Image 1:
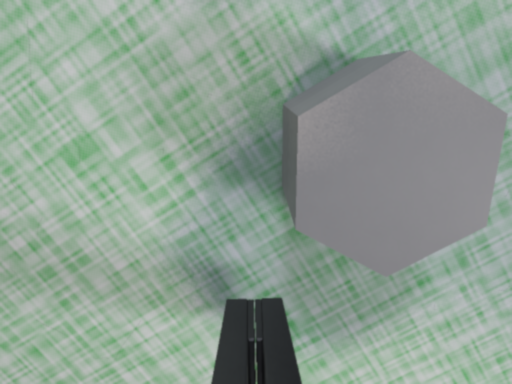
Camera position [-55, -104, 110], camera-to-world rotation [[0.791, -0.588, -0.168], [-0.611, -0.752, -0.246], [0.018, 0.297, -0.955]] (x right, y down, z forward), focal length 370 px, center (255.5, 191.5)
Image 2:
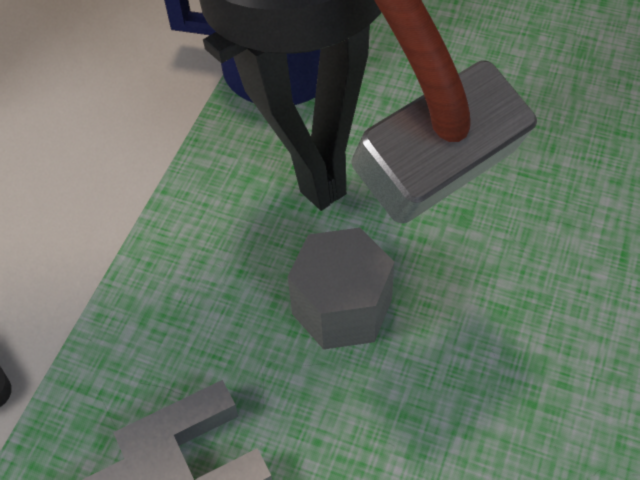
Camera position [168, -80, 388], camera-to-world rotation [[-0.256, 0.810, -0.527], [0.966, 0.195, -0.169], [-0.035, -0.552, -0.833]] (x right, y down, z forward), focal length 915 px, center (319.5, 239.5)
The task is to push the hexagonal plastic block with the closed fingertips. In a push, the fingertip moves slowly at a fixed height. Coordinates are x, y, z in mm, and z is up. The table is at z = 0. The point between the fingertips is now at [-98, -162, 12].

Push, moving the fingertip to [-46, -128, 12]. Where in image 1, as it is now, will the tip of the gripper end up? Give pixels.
[331, 131]

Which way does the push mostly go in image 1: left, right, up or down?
up

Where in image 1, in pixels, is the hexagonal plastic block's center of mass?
[371, 157]

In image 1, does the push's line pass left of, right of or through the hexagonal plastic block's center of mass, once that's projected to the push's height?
Left of it

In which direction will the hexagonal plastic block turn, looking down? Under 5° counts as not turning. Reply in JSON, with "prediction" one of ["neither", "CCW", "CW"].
{"prediction": "CW"}
